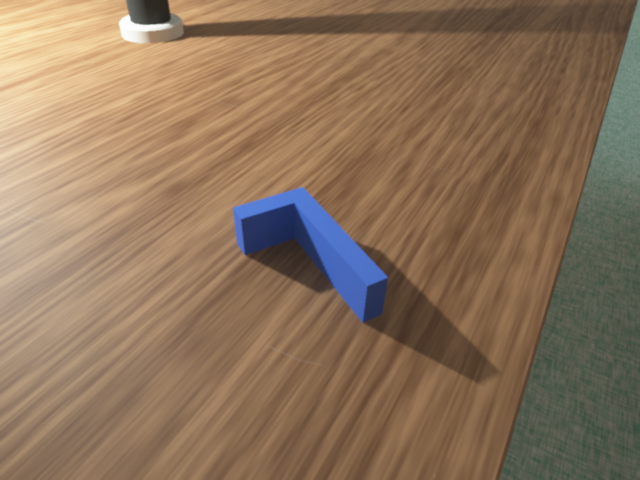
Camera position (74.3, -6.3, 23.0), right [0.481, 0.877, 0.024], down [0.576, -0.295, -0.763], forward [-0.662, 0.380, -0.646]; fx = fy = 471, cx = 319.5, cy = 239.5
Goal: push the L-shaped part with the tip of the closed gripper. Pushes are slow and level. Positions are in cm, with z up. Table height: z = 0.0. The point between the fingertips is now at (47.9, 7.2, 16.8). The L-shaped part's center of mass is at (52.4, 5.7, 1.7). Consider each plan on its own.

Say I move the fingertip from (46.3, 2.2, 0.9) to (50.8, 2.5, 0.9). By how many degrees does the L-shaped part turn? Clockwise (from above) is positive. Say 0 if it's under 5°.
-23

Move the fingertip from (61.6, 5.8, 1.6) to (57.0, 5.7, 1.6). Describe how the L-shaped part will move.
It slides along with almost no turn.

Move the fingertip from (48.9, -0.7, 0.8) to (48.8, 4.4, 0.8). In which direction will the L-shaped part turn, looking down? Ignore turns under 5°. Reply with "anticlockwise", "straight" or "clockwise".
clockwise

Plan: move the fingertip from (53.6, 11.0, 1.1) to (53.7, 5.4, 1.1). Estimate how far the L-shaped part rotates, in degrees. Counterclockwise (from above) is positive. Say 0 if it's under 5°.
-27

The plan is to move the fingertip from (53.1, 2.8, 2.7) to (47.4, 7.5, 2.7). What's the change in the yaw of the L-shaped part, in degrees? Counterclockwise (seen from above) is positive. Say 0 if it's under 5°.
-32

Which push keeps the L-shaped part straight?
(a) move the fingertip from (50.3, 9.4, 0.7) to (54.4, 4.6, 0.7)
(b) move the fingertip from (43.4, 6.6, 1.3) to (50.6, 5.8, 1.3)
(b)
